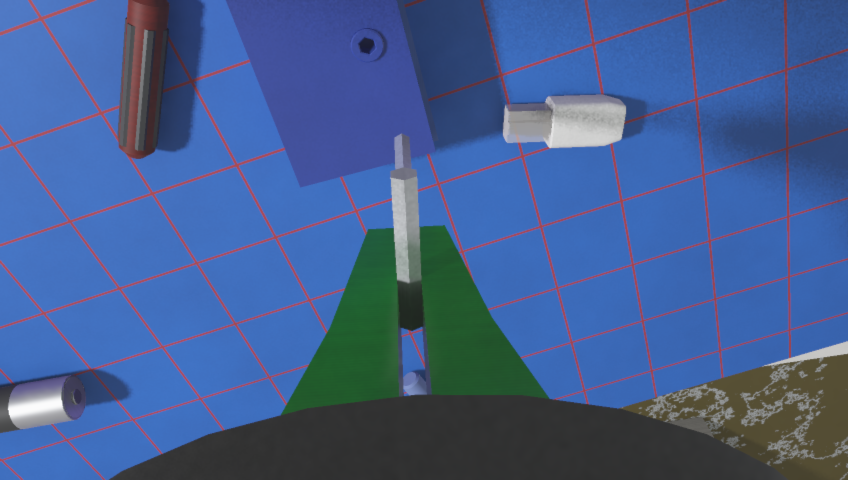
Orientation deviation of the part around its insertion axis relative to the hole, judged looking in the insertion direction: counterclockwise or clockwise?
clockwise
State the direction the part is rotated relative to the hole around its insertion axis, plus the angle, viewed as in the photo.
clockwise, 12°
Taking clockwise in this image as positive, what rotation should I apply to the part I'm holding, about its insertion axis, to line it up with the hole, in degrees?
-12°
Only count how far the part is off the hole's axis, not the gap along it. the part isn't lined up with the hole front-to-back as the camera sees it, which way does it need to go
forward, toward the camera
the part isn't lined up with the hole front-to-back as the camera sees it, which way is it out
back, away from the camera
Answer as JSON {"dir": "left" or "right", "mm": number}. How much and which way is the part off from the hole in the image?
{"dir": "right", "mm": 6}
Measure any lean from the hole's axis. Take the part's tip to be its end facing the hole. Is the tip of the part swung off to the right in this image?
Yes.
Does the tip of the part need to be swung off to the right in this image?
No.
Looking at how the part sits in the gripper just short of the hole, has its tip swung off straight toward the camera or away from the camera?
Its tip has swung 2° away from the camera.
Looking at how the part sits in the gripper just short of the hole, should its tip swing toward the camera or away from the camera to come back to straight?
Its tip should swing 2° toward the camera.
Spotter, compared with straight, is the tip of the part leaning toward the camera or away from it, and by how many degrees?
Away from the camera, 2°
